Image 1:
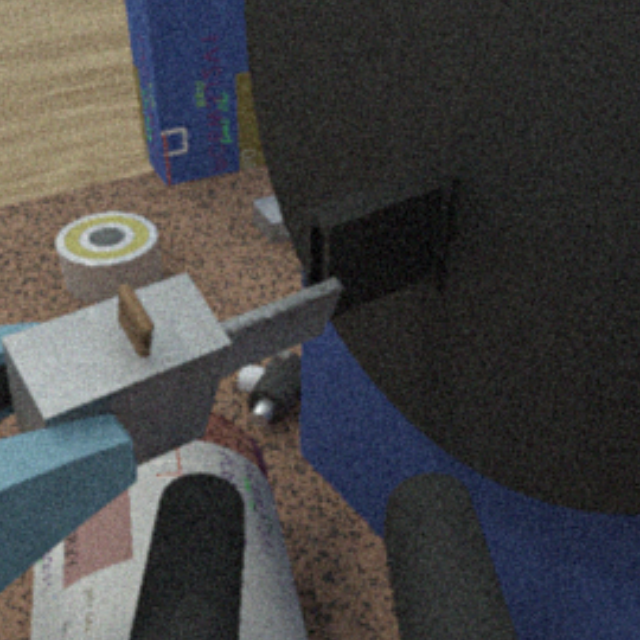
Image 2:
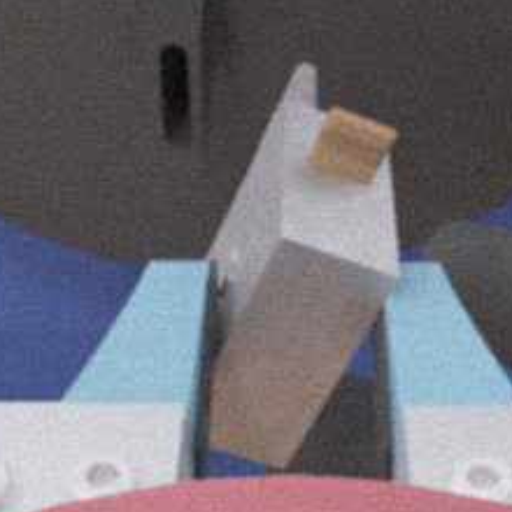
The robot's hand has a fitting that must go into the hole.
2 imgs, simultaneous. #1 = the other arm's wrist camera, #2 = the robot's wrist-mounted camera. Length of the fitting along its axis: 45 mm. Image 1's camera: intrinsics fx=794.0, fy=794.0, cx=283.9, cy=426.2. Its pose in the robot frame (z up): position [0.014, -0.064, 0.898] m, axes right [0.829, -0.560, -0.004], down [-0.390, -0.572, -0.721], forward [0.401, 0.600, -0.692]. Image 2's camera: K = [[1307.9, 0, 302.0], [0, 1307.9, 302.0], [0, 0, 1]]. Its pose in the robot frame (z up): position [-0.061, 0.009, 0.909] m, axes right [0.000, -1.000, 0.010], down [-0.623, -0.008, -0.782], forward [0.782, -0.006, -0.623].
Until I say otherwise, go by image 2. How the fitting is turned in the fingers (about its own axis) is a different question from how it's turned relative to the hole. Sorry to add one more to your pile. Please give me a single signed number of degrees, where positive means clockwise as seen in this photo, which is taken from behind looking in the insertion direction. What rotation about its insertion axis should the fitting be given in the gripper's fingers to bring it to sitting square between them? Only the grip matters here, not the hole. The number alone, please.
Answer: -23
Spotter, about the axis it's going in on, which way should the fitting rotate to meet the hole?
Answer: Counterclockwise
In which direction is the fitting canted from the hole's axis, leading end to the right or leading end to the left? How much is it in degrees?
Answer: 0°
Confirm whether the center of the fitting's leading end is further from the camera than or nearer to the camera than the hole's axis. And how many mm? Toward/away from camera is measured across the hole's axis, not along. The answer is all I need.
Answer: Nearer, 5 mm
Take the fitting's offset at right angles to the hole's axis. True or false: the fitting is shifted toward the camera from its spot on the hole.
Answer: True
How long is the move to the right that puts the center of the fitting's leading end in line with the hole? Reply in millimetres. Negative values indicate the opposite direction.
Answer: -13
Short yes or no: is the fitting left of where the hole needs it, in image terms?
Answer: No
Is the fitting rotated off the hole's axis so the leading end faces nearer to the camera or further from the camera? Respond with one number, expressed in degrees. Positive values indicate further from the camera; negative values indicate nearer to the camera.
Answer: 0
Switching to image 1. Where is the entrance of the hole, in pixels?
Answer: (316, 266)
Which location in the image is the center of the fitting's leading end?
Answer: (328, 307)
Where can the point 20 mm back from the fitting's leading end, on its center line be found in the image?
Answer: (206, 357)
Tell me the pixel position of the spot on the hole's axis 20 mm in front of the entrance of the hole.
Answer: (208, 308)
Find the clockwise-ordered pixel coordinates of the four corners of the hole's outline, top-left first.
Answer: (311, 222), (324, 232), (321, 308), (309, 298)
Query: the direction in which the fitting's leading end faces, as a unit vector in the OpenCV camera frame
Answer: [0.83, -0.39, 0.40]
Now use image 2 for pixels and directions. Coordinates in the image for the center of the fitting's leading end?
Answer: (287, 108)
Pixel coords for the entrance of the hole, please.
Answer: (175, 97)
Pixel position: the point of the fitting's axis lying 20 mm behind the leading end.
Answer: (285, 206)
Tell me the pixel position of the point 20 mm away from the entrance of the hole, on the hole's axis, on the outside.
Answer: (162, 188)
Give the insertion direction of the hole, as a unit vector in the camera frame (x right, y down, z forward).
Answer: [0.00, -0.62, 0.78]
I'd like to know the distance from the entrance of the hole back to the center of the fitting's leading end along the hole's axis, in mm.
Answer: 8 mm
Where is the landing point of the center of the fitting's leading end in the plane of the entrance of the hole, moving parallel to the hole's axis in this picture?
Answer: (287, 75)
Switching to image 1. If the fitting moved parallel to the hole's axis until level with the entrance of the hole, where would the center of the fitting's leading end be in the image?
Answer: (371, 289)
